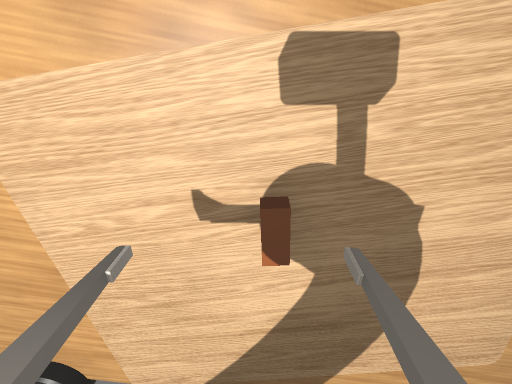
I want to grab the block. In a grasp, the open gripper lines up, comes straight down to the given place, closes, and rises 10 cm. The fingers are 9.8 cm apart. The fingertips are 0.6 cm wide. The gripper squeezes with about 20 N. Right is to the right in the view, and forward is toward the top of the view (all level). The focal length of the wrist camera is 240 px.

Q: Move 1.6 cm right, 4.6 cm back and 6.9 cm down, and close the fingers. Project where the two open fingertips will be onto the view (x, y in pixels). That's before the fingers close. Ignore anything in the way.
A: [206, 241] and [328, 242]

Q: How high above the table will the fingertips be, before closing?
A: 1.3 cm

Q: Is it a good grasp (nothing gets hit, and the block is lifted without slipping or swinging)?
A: Yes
